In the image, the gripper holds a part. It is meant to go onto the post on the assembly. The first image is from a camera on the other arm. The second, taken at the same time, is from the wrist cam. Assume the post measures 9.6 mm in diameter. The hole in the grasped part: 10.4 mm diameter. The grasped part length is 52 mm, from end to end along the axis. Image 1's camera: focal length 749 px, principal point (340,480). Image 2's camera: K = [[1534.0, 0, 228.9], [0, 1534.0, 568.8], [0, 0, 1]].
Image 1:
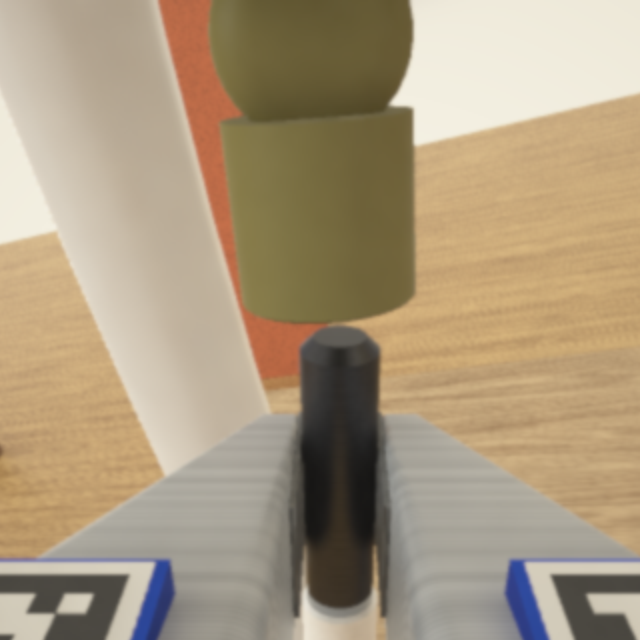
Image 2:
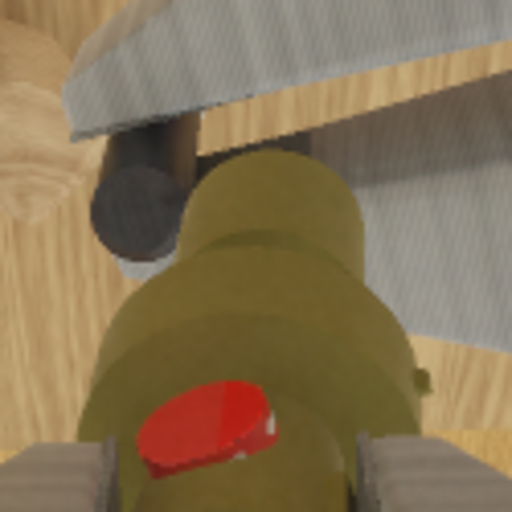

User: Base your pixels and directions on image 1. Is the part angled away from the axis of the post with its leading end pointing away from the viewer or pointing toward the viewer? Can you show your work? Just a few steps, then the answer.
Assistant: If it were straight, the part would be seen about 70° from end-on
It's seen about 74° from end-on
Its back end leans 74 - 70 = 4° away from the viewer, so its leading end points toward the viewer
=> Toward
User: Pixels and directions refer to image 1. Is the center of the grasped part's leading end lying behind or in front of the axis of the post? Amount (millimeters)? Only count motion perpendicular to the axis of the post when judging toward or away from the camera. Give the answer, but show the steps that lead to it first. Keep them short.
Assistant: Image 1: leading end at (329,297), post at (339,335)
Image 2: leading end at (273,236), post at (139,221)
Let g be the gap along the axis, d the offset away from image 1's camera, and s the offset to the right in image 1
s ≈ -1.1 mm
In image 1 it looks 3.5 mm out along the axis: 0.92 g + 0.39 d = 3.5
In image 2 it looks 11.8 mm across the axis (right is positive): -0.89 d - 0.46 s = 11.8
Solving: g = 9.2 mm, d = -12.7 mm
=> 12.7 mm in front
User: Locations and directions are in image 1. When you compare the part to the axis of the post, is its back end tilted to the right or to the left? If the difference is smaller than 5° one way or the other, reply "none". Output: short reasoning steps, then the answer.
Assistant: Leading end at (329,297)
20 mm back along its center line: (312,52)
If it were straight, that would be at (327,52)
The difference has a component of 15.4 px to the left
At about 12.53 px/mm, that's 15.4 / 12.53 = 1.2 mm
Its back end leans asin(1.2 / 20) = 3° that way, so its leading end points to the right
=> none
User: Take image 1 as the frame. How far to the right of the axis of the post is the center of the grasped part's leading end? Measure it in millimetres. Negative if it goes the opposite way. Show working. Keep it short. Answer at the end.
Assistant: Leading end at (329,297), post at (339,335)
Gap along the axis ≈ 9.3 mm
Pushed straight on, it lands at (329,386)
Its miss has a component of 10.3 px to the left
Scale that way ≈ 9.27 px/mm
Offset = 10.3 / 9.27 = 1.1 mm
=> -1.1
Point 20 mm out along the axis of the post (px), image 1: (339,148)
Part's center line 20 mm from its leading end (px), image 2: (260,350)
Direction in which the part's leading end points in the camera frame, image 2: [0.07, -0.62, 0.78]
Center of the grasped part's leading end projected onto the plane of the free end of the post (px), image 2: (272,198)
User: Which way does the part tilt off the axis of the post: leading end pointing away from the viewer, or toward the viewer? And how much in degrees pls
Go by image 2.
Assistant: 5° toward
